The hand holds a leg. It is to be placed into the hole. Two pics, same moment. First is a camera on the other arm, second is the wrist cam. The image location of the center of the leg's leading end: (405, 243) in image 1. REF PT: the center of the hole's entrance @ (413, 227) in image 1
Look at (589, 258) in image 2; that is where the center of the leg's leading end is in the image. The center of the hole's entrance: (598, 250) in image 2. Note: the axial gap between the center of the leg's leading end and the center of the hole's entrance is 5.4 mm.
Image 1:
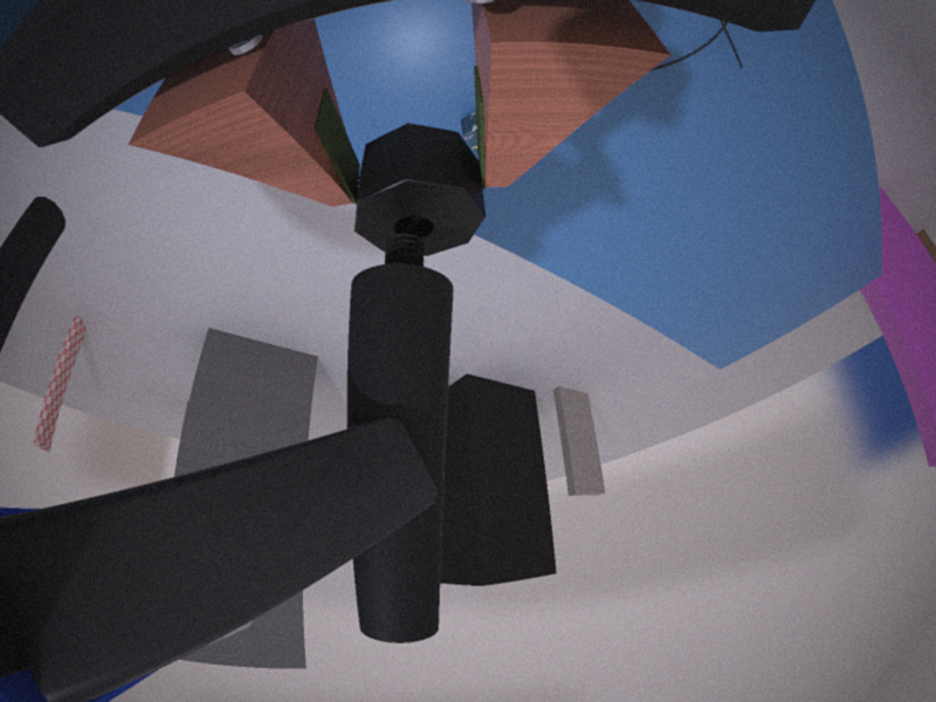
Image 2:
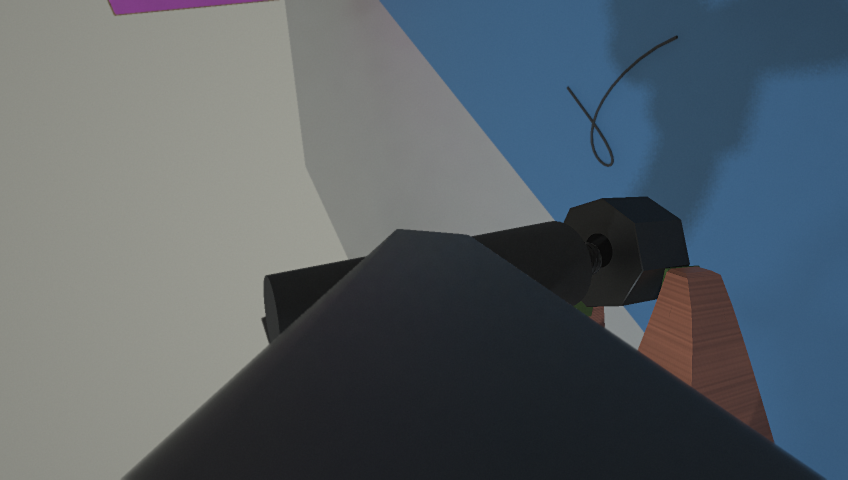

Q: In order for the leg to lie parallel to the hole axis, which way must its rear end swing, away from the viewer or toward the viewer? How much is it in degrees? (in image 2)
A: Away, 2.4 degrees
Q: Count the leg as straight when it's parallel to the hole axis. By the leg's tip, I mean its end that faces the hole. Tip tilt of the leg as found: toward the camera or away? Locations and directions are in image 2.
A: As found, the tip is tilted 2.4° away from the camera.
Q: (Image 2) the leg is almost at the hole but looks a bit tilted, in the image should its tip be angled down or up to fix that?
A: its tip should be angled down.
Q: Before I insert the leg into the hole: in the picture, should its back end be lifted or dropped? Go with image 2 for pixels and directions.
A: Lifted
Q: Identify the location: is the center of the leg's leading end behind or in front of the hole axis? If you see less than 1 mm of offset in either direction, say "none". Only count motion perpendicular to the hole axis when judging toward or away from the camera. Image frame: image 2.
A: In front
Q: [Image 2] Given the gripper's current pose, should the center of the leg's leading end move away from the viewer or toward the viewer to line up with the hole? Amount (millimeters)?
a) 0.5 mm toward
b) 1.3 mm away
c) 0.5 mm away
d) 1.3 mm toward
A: b
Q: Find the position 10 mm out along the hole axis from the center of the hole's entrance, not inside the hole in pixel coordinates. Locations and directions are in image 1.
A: (414, 260)
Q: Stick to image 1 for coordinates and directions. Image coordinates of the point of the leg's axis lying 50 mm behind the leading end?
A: (396, 451)
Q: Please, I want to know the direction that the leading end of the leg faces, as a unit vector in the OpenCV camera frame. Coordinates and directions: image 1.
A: [-0.01, -0.95, 0.30]
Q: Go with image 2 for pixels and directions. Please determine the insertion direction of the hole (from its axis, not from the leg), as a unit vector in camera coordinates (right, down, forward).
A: [0.90, -0.07, 0.43]
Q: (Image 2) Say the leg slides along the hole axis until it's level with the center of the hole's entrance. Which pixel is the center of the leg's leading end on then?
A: (602, 256)
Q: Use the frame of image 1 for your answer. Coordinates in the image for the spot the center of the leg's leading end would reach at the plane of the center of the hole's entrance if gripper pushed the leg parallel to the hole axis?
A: (405, 225)
